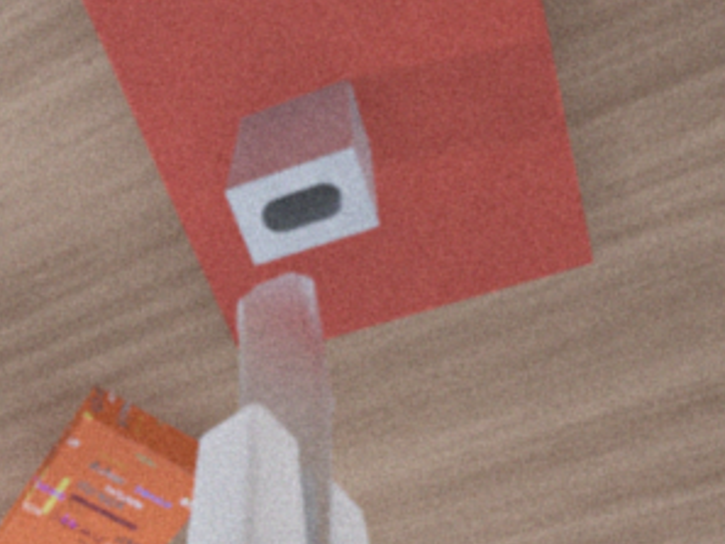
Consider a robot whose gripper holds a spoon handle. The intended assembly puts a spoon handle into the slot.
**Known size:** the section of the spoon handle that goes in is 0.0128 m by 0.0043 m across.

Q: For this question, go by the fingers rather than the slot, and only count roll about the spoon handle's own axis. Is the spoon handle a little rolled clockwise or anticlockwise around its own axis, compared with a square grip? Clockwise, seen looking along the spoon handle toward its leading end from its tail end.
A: clockwise

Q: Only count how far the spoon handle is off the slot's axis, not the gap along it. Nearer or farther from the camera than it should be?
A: farther

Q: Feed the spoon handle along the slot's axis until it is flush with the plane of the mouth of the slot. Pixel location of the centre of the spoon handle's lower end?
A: [281, 216]

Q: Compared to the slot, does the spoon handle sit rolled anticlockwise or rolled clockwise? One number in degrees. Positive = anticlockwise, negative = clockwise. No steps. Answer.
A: 2

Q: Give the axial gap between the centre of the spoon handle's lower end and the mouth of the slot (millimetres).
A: 27.6 mm

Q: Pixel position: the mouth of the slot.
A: [302, 208]

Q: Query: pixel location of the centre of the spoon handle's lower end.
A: [275, 286]

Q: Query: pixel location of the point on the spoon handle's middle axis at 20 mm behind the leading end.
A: [280, 348]

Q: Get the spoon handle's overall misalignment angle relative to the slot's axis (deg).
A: 5°
